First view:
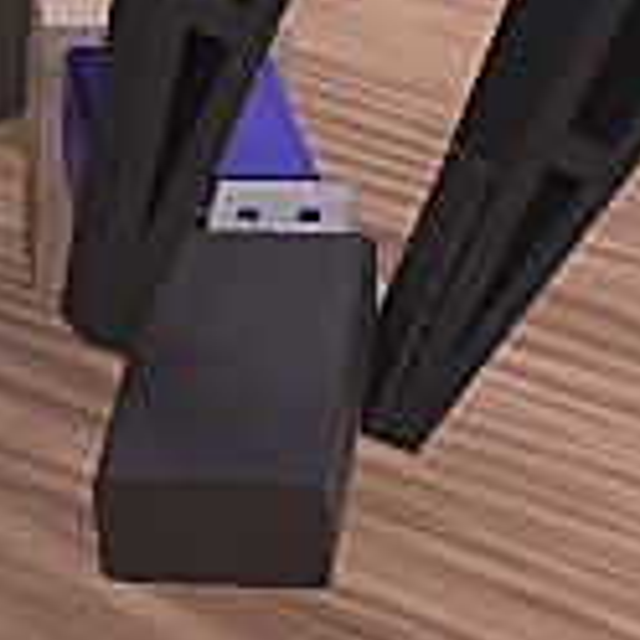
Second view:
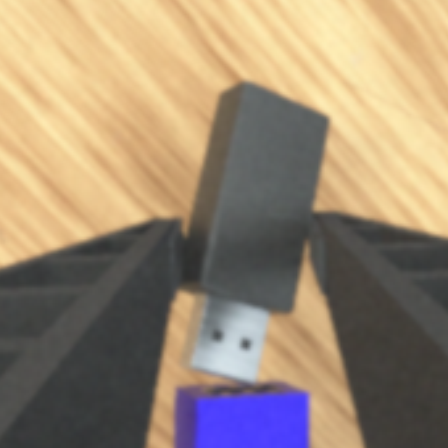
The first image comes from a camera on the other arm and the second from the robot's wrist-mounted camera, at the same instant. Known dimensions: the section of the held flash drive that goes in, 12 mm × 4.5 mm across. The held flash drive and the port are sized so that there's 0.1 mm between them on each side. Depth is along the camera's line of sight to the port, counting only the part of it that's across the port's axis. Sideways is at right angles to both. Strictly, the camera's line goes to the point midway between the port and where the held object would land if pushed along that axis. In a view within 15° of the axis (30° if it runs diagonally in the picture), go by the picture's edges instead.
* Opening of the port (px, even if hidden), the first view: (206, 239)
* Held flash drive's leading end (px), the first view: (287, 202)
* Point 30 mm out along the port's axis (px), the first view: (257, 395)
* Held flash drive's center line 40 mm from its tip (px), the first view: (224, 479)
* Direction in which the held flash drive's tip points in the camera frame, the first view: [0.18, -0.66, 0.73]
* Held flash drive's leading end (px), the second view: (217, 375)
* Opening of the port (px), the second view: (242, 389)
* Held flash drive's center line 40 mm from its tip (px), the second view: (267, 142)
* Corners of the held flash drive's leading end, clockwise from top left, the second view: (178, 366), (190, 367), (256, 384), (242, 383)
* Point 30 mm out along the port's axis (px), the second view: (245, 209)
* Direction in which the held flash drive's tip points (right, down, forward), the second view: [-0.20, 0.94, -0.26]
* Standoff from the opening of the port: 3.4 mm
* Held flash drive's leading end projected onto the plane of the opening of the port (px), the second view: (216, 397)
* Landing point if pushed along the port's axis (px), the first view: (281, 186)
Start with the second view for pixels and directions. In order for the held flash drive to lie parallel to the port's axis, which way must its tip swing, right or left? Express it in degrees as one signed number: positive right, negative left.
11
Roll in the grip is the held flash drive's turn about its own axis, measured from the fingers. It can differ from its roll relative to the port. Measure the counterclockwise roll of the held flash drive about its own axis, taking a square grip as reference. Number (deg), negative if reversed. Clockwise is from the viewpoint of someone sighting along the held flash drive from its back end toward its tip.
31
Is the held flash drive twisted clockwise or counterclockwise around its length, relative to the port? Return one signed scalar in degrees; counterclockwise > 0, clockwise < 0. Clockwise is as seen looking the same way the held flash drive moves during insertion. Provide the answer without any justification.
7
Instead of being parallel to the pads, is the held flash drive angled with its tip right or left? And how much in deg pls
Left, 14°
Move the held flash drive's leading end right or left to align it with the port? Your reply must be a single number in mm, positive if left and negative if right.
-4.0
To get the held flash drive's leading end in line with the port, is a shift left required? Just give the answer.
No
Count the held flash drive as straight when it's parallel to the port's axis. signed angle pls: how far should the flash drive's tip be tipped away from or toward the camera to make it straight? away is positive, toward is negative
+14°
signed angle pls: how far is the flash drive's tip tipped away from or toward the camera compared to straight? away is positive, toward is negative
-14°
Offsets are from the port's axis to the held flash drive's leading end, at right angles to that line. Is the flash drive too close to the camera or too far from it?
Too close
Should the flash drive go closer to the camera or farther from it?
Farther
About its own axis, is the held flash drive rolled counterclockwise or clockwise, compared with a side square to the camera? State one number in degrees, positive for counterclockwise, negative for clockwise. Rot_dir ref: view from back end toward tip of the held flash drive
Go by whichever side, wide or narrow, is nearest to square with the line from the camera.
28
